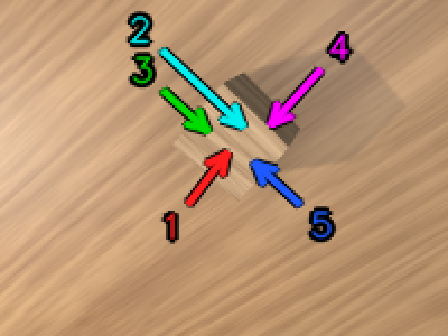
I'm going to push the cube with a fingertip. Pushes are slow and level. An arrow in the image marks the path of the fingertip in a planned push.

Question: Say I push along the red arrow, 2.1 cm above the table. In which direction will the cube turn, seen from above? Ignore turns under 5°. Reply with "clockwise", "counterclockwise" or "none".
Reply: none
